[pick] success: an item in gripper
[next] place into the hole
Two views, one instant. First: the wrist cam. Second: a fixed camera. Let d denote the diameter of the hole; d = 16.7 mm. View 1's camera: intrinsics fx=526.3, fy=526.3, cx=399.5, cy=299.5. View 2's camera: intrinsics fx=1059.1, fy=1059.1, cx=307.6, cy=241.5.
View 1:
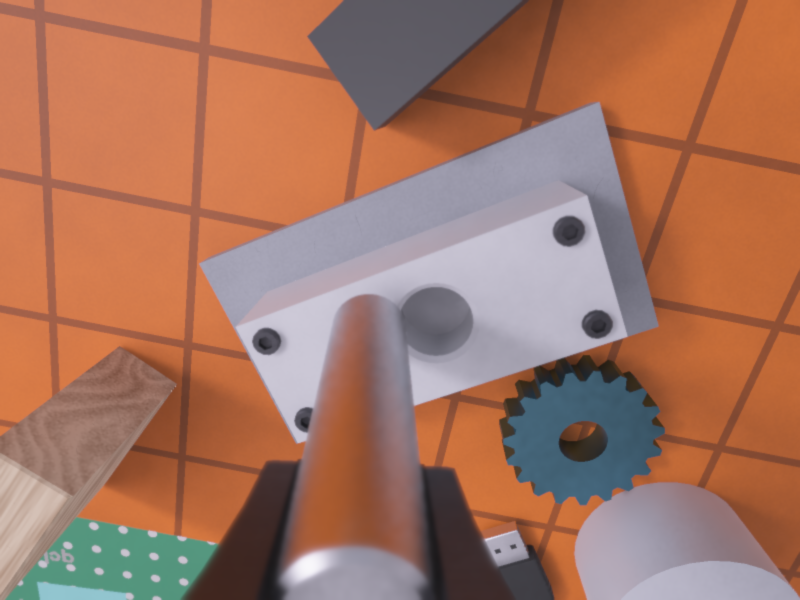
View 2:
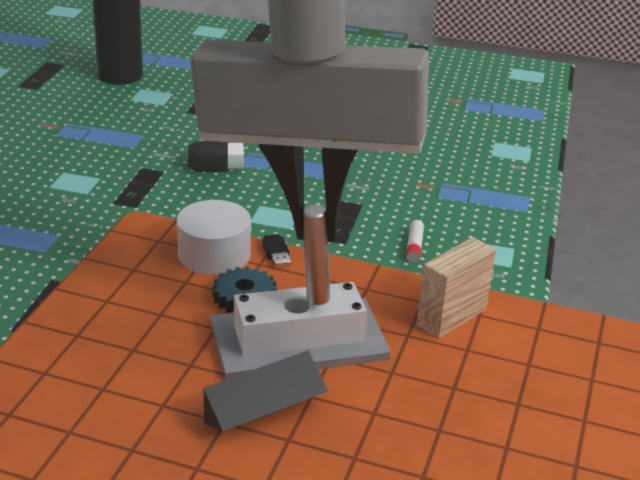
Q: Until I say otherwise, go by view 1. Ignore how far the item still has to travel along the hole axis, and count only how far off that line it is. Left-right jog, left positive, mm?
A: -14.2 mm

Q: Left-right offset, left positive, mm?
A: 14.2 mm

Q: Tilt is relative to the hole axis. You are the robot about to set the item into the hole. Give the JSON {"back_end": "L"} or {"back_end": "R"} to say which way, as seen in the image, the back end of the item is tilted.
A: {"back_end": "R"}

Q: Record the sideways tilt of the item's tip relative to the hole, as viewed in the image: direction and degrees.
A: Left, 5°

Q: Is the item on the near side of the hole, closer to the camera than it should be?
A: Yes
